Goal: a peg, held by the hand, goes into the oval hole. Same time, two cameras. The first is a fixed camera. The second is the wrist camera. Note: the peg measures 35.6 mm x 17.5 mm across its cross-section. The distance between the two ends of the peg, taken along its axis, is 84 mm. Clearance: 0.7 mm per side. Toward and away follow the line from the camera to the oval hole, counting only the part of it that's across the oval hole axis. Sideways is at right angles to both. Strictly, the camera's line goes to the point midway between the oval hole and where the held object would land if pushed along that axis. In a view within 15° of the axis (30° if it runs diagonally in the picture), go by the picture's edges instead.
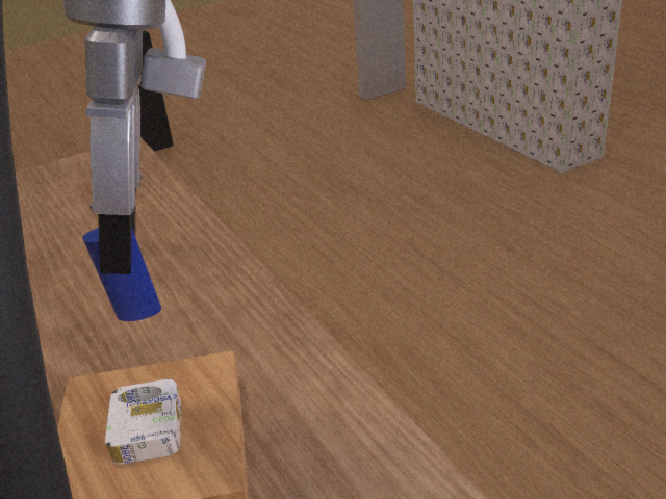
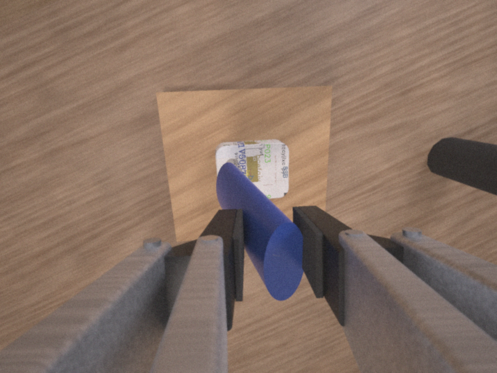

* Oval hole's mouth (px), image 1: (139, 394)
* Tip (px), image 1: (139, 312)
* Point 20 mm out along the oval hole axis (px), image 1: (134, 376)
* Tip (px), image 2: (229, 188)
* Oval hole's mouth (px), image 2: (232, 177)
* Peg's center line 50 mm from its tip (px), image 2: (255, 223)
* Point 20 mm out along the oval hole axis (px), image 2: (234, 184)
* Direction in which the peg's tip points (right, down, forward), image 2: [-0.31, -0.33, 0.89]
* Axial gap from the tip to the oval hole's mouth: 77.0 mm
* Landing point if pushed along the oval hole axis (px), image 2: (223, 161)
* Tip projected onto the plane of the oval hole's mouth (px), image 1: (159, 385)
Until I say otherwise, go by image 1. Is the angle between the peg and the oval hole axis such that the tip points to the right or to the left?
Right
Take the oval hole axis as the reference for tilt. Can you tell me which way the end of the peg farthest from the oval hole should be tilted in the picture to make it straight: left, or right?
Right
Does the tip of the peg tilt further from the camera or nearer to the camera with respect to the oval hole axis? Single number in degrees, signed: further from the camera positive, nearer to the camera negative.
10
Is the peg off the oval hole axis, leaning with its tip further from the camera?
Yes
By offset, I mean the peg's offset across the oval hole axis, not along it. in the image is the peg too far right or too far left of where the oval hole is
too far right
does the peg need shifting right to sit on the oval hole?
no
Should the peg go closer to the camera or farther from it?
Closer
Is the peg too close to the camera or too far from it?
Too far
